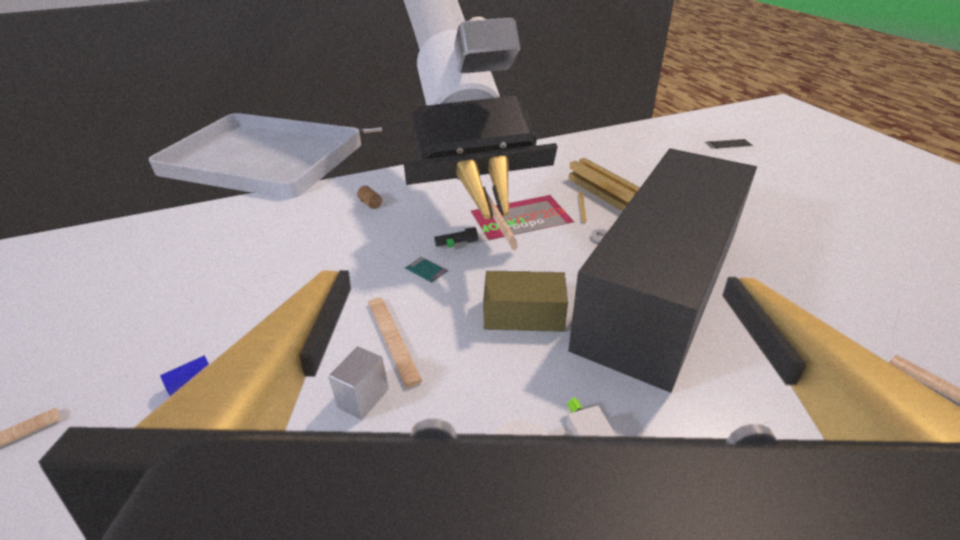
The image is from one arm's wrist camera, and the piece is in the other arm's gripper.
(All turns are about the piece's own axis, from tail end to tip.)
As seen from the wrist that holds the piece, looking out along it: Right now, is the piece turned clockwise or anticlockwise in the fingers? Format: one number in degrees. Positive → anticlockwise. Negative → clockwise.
-12
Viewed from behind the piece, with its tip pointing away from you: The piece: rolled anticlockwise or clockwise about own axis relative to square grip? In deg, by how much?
Clockwise, 12°
